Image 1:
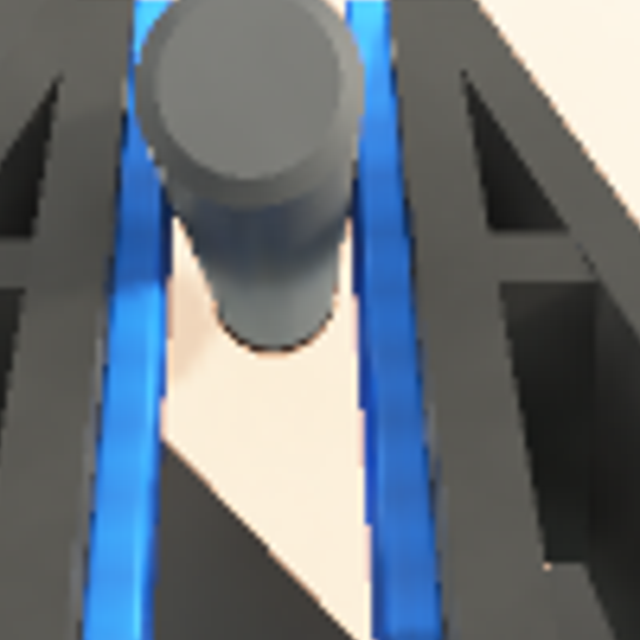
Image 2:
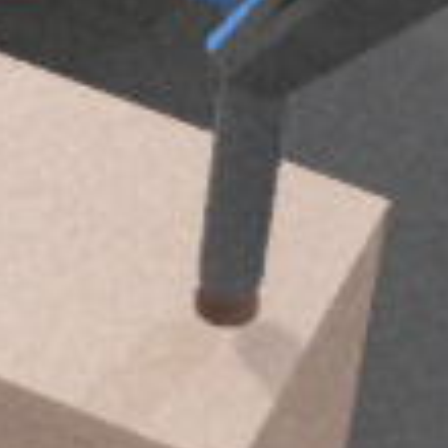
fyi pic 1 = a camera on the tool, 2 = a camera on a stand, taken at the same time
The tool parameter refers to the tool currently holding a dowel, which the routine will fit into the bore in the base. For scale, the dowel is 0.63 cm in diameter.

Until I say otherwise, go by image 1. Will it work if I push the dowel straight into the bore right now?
Yes. It's lined up and straight, so slide it straight in.
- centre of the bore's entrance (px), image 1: [274, 288]
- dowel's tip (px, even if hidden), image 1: [274, 281]
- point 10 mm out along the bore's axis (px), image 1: [274, 270]
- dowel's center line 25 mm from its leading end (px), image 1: [267, 229]
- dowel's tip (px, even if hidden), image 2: [229, 278]
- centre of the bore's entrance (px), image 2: [226, 301]
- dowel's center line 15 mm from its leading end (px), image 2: [243, 175]
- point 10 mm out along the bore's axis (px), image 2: [235, 234]
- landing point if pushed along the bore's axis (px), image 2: [226, 301]
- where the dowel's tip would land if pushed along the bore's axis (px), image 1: [274, 287]
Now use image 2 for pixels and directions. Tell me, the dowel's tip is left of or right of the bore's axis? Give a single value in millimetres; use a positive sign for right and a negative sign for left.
0.0
